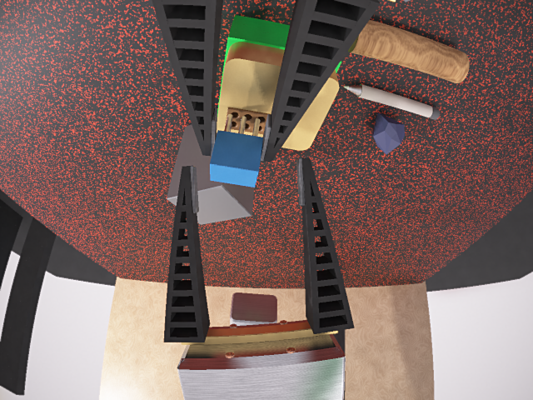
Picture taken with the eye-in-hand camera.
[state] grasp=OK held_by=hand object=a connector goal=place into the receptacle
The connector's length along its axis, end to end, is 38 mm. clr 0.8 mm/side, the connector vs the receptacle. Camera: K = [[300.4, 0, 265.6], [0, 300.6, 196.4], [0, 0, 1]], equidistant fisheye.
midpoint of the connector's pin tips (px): (243, 122)
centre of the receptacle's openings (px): (246, 122)
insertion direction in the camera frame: [0.04, -0.85, 0.52]
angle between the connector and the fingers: 97°
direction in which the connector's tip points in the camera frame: [0.10, -0.88, 0.46]
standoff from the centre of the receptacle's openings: 3.9 mm
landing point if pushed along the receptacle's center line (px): (243, 117)
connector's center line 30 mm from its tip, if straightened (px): (238, 162)
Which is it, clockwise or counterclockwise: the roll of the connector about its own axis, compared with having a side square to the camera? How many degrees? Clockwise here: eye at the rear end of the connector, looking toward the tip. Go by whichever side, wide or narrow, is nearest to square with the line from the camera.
counterclockwise, 2°
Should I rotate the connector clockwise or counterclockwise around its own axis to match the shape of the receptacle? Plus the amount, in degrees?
clockwise, 3°
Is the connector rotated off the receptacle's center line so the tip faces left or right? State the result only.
right
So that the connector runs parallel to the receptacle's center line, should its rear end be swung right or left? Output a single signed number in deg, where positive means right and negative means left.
3
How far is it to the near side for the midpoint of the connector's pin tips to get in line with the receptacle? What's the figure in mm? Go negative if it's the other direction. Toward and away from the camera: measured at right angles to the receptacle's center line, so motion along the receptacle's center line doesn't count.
-3.3
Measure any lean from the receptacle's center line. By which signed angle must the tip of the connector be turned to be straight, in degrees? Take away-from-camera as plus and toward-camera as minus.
+5°
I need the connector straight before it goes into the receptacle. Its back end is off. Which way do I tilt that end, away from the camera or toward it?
Toward the camera.
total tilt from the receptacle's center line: 5°
